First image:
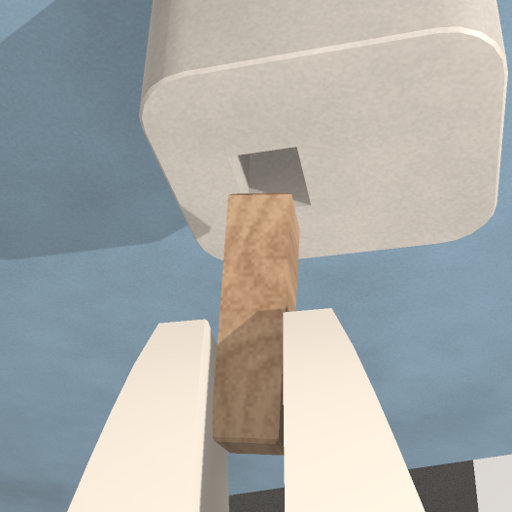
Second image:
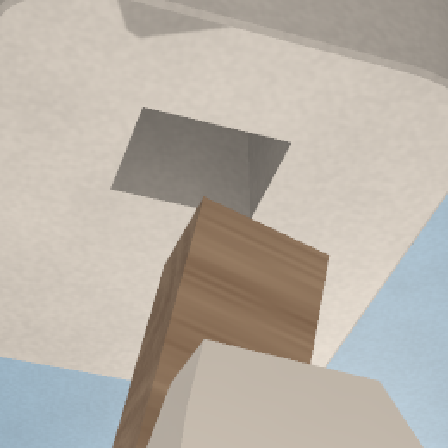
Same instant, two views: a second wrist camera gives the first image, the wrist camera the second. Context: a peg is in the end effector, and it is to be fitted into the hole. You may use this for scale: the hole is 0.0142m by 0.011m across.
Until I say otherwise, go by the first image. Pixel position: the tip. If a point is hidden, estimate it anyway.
[265, 210]

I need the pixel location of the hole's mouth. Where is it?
[270, 182]

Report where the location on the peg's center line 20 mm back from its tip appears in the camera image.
[258, 336]

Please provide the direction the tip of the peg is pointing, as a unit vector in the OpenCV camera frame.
[0.06, -0.97, 0.22]

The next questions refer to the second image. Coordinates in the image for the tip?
[246, 256]

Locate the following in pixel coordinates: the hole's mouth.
[199, 166]

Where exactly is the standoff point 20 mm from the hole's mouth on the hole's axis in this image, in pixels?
[200, 339]

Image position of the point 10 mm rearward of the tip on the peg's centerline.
[228, 332]

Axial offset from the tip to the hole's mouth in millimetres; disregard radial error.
9.4 mm

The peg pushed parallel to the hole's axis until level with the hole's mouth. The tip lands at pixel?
[244, 178]

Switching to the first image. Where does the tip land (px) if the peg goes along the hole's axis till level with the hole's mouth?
[266, 162]

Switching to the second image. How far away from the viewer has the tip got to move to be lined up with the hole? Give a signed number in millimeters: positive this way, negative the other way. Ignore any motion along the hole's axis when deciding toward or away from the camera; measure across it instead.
-1.8

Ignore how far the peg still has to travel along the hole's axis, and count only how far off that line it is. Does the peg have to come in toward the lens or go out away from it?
in

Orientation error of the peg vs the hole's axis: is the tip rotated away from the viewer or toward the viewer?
Away

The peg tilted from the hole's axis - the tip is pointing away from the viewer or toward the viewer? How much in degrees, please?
9° away

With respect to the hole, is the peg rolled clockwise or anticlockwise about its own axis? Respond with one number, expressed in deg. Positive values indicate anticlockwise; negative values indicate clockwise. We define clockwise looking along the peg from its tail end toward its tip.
-5

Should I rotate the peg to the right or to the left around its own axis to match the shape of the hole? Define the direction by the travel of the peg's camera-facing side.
Left

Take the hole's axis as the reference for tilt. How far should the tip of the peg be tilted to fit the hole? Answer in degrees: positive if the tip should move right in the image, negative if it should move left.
-10°

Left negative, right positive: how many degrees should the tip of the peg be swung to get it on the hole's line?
-10°

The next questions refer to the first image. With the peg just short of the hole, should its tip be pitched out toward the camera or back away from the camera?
Back away from the camera
